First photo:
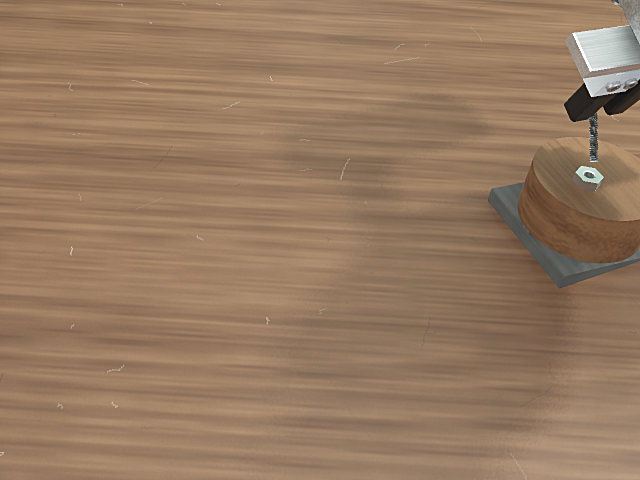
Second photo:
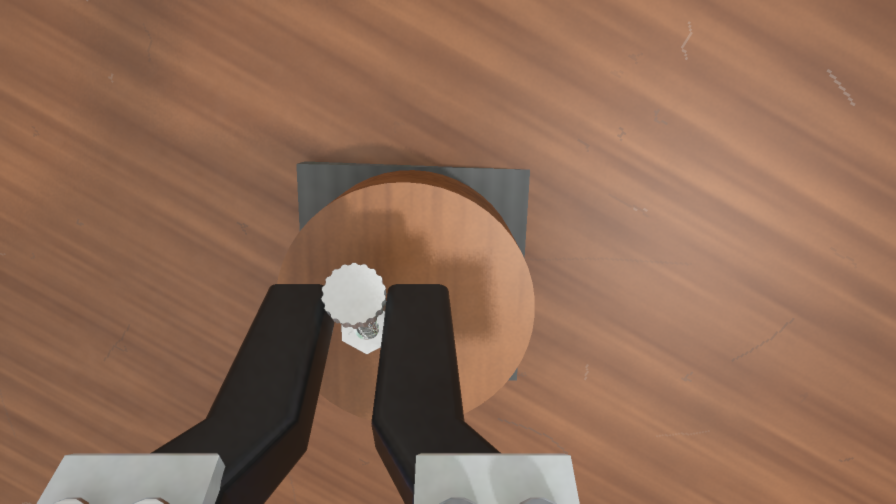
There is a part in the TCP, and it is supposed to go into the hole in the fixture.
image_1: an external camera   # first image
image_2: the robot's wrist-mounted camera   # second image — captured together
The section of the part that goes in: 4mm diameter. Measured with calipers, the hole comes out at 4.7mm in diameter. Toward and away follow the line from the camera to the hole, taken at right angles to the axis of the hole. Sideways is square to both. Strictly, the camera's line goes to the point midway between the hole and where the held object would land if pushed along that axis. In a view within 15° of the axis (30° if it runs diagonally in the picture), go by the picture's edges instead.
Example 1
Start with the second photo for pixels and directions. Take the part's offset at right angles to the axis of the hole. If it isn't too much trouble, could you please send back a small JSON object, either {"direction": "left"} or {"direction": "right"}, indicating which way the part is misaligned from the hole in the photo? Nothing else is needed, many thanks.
{"direction": "right"}
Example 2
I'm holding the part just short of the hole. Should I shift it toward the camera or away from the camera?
I should shift it away from the camera.
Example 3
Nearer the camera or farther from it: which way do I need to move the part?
Farther from it.
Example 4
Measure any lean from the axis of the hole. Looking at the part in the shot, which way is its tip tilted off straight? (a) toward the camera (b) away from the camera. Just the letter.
b
